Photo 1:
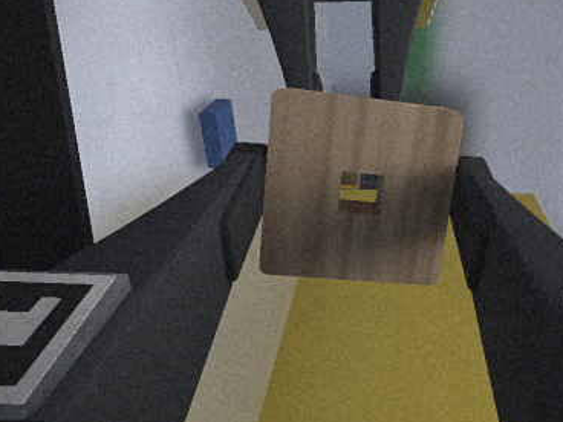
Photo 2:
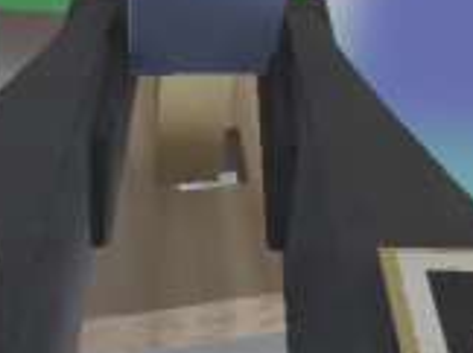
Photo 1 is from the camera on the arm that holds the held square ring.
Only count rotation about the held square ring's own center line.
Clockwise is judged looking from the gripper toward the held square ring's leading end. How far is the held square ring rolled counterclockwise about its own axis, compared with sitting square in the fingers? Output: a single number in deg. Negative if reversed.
-3.3
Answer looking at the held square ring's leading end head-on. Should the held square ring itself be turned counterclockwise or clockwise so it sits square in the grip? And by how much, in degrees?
3.3° clockwise
